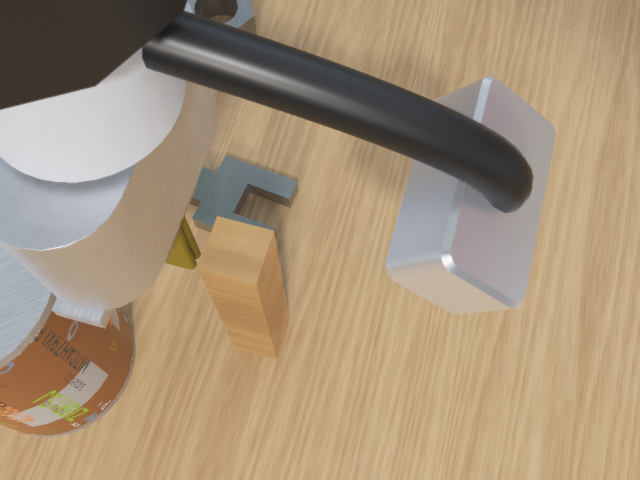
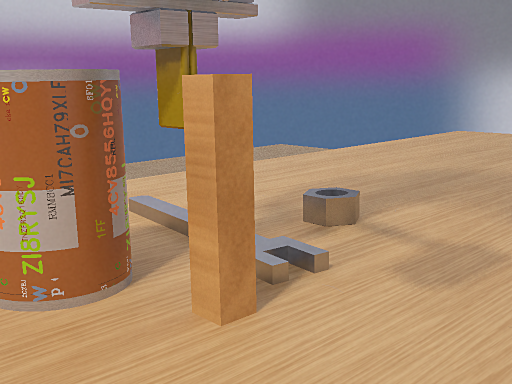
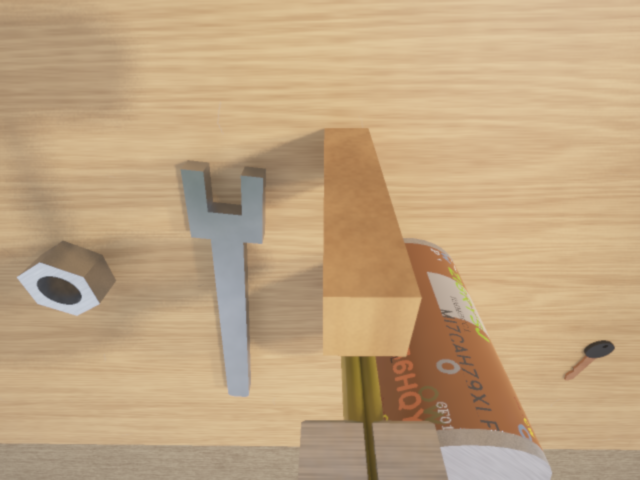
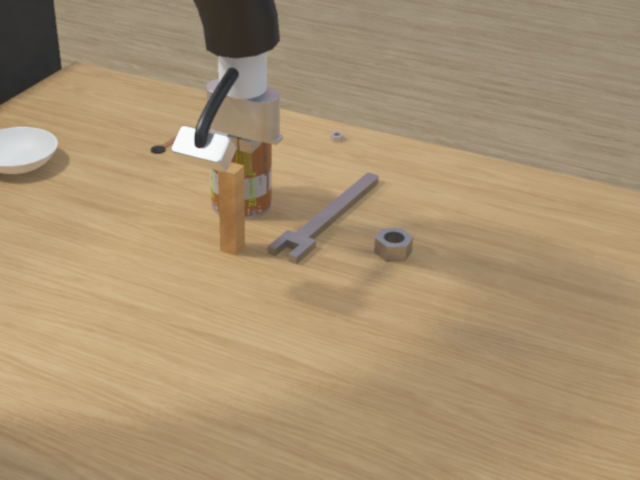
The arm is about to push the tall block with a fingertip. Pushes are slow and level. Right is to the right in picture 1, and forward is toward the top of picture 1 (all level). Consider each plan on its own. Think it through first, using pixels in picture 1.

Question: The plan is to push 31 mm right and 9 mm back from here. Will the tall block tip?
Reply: Center of mass: (251, 298)
Path: (170, 254) to (250, 275)
The push is 83 mm up, and the edge of the base is 11 mm past the center of mass.
Tipping takes table friction over about 0.1, and most tables have more.
Answer: Yes.

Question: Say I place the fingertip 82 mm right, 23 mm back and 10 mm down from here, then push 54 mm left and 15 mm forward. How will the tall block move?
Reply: Center of mass: (251, 298)
Path: (385, 319) to (246, 282)
The push is 72 mm up, and the edge of the base is 11 mm past the center of mass.
Tipping takes table friction over about 0.2, and most tables have more.
Answer: It starts to tip over.
